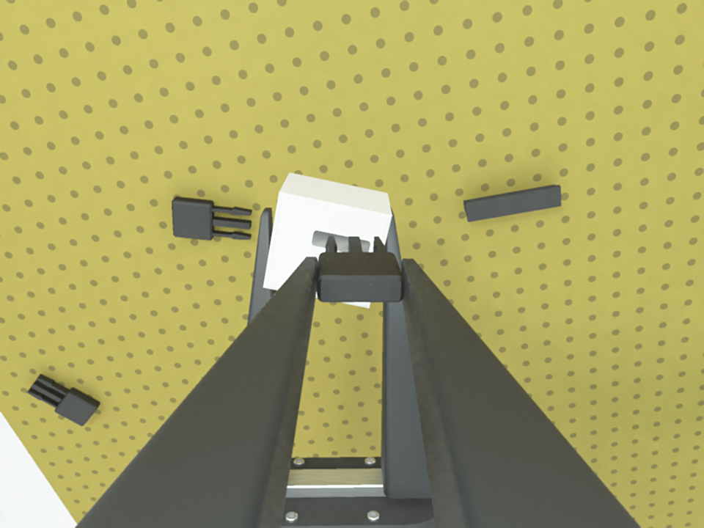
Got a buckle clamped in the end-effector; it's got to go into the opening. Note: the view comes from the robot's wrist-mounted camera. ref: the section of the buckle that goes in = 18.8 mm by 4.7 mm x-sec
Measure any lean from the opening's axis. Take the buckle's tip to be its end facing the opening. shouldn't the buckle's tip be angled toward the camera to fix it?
yes
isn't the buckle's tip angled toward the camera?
no
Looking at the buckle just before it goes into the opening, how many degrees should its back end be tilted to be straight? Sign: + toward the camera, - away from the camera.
-3.0°
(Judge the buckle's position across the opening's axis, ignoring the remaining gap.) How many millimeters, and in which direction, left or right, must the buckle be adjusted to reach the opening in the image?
4 mm, left
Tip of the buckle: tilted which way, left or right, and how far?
2.7° to the left
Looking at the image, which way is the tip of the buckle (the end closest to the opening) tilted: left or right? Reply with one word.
left
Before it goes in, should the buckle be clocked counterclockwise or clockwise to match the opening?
clockwise
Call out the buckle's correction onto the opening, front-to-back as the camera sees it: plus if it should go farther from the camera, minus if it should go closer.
+2 mm
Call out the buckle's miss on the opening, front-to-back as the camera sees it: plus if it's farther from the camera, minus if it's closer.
-2 mm
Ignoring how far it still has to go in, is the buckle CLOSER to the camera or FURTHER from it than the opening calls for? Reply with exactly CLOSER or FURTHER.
CLOSER
